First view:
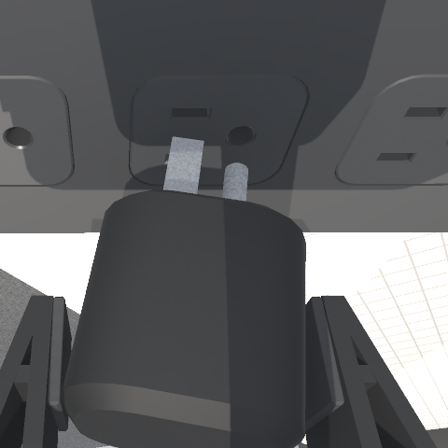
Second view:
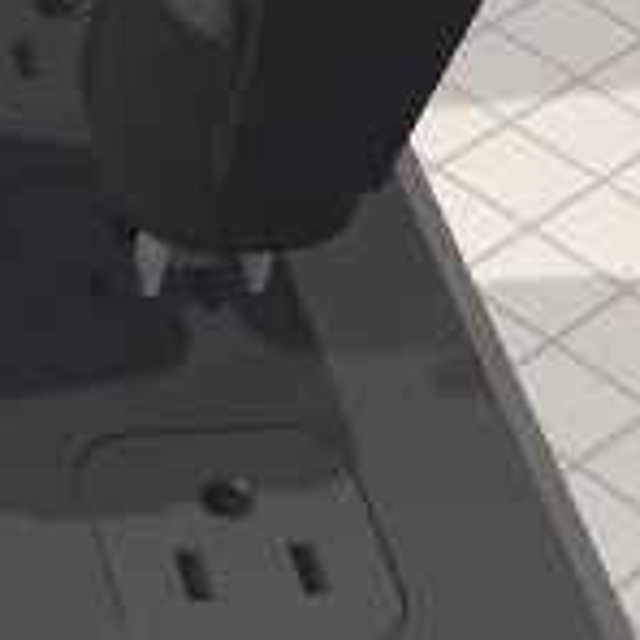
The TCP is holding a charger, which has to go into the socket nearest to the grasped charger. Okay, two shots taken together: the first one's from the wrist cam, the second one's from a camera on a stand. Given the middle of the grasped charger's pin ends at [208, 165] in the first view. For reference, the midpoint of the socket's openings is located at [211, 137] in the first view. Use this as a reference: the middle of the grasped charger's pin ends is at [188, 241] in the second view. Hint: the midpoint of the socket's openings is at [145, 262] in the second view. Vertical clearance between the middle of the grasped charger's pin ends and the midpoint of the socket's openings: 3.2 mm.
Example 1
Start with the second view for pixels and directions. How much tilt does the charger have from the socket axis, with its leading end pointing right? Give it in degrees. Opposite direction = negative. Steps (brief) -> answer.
Leading end at [188, 241]
10 mm back along its center line: [203, 187]
If it were straight, that would be at [200, 176]
The difference has a component of 4.6 px right
At about 8.67 px/mm, that's 4.6 / 8.67 = 0.5 mm
Its rear end leans asin(0.5 / 10) = 3° that way, so its leading end points left
Answer: -3

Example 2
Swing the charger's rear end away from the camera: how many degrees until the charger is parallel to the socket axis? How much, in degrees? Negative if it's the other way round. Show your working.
Leading end at [188, 241]
10 mm back along its center line: [203, 187]
If it were straight, that would be at [200, 176]
The difference has a component of 9.4 px toward the camera
At about 5.33 px/mm, that's 9.4 / 5.33 = 1.8 mm
Its rear end leans asin(1.8 / 10) = 10° that way, so its leading end points away from the camera
Answer: 10

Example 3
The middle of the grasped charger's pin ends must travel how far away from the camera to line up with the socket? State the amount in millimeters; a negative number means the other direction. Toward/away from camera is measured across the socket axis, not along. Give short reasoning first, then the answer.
The second view: leading end at [188, 241], socket at [145, 262]
The first view: leading end at [208, 165], socket at [211, 137]
Let g be the gap along the axis, d the offset away from the second view's camera, and s the offset to the right in the second view
s ≈ 4.6 mm
In the second view it looks 3.3 mm out along the axis: 0.76 g + 0.64 d = 3.3
In the first view it looks -1.4 mm across the axis (right is positive): 0.83 d - 0.55 s = -1.4
Solving: g = 3.2 mm, d = 1.4 mm
Answer: -1.4
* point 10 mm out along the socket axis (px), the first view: [216, 175]
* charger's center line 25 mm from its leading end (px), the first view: [196, 265]
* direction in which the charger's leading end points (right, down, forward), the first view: [0.18, -0.85, 0.49]
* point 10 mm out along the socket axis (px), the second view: [156, 197]
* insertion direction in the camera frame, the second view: [-0.05, 0.79, 0.61]
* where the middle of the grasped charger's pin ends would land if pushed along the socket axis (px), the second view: [185, 261]
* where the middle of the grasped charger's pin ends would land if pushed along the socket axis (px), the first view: [207, 153]
